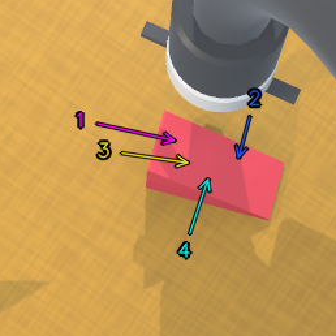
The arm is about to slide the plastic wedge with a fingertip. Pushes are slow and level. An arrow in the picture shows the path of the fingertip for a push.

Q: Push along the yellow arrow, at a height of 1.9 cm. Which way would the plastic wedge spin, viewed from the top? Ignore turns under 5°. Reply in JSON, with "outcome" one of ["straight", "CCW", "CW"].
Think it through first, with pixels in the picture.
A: The push goes from (121, 153) to (187, 162).
In the picture, it goes mostly right.
The center of mass is at (198, 164).
The push's line passes through the center of mass.
Pushing right, through the center of mass, slides it with almost no turn.
Answer: {"outcome": "straight"}
